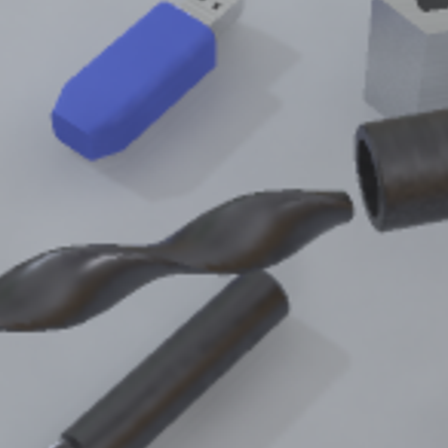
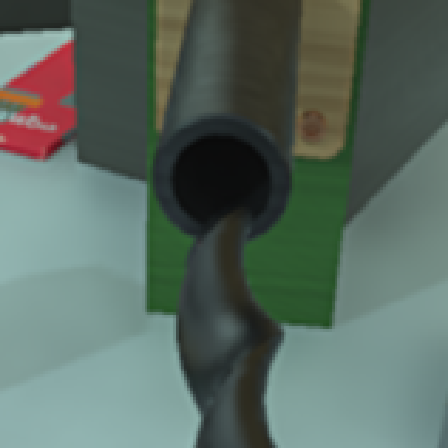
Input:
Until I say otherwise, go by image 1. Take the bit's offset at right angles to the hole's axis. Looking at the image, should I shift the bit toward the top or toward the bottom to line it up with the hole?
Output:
Shift it toward the top of the image.
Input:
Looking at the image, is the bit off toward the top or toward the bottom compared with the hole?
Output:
It's off toward the bottom of the image.
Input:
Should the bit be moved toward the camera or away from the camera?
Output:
toward the camera
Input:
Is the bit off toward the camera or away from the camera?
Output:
away from the camera
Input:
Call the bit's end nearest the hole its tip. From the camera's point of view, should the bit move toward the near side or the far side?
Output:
Toward the near side.
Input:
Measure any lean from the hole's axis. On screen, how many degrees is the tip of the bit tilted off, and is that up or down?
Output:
6°, up
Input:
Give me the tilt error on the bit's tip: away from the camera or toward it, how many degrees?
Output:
Away from the camera, 5°
